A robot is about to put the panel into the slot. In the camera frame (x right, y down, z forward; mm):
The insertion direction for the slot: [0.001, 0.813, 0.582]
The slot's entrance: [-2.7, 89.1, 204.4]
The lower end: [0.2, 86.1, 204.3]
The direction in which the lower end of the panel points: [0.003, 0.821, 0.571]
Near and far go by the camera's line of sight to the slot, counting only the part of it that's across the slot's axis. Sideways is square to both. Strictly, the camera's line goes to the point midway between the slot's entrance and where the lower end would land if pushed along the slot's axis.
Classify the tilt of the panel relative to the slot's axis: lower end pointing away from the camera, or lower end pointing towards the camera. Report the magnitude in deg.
towards, 0.7°

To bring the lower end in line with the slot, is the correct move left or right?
left

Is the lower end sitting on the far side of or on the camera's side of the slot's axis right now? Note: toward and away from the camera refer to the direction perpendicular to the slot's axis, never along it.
far side
